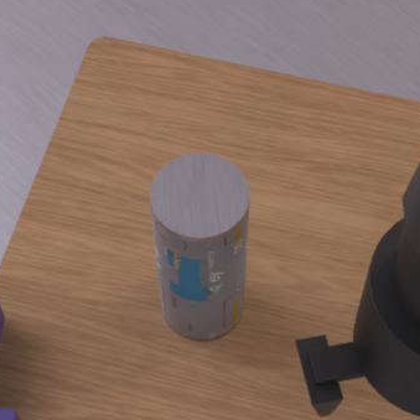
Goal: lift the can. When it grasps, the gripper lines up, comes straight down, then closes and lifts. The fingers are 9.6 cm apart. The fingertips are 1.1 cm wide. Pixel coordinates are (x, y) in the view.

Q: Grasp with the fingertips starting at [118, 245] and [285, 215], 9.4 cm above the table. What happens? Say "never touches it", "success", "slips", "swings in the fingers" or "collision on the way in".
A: success
